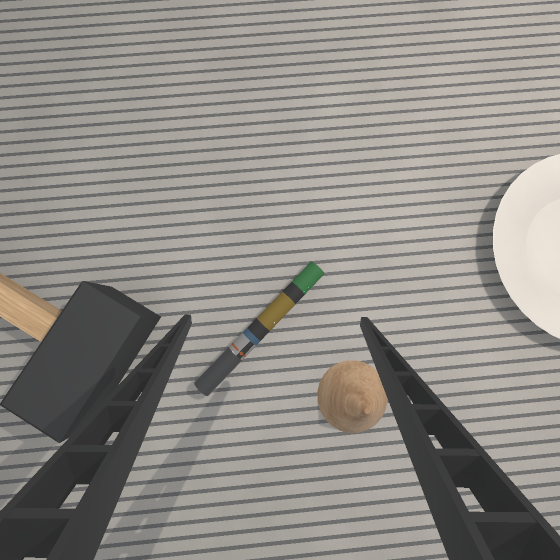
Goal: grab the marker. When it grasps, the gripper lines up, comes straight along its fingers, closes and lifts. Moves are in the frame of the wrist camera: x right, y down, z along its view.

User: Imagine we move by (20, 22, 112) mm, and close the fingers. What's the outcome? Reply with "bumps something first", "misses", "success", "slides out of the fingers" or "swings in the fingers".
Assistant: bumps something first

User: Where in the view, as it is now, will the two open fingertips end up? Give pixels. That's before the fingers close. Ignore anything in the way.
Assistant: (250, 330) and (352, 331)

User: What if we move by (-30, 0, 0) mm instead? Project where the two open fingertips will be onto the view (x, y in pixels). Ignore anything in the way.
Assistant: (131, 319) and (300, 321)

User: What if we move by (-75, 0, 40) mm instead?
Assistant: (87, 311) and (224, 313)

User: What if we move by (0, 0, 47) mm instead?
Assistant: (210, 310) and (342, 312)

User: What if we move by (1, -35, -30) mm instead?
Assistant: (173, 243) and (379, 247)
